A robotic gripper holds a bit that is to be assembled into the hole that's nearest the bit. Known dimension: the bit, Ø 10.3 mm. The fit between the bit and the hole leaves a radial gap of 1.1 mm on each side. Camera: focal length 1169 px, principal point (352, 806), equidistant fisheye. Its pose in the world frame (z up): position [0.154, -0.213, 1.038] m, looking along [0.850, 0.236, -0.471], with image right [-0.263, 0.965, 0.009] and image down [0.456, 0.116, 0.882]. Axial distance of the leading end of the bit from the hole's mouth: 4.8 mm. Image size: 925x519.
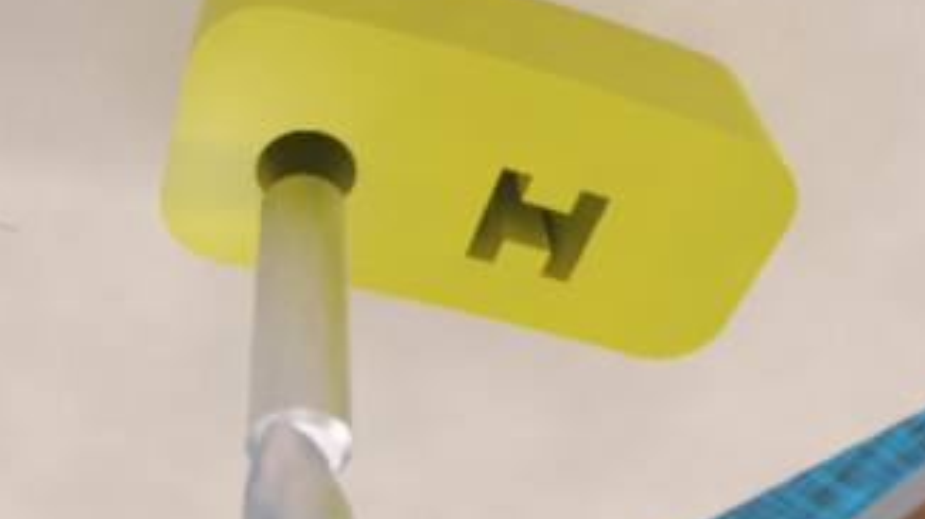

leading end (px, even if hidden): (303, 205)
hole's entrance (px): (306, 172)
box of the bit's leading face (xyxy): [269, 177, 336, 232]
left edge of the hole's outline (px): (255, 170)
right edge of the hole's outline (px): (356, 174)
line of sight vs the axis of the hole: 31°
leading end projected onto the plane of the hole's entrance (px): (304, 185)
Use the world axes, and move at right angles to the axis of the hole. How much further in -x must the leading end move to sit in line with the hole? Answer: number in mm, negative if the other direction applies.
2.0
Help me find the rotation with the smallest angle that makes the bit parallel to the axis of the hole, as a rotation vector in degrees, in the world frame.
[1, 0, 0]
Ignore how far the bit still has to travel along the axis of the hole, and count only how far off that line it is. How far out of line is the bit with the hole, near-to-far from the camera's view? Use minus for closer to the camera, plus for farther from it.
+2.0 mm
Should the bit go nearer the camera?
Yes
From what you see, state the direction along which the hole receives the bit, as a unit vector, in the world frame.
[0.00, 0.00, -1.00]
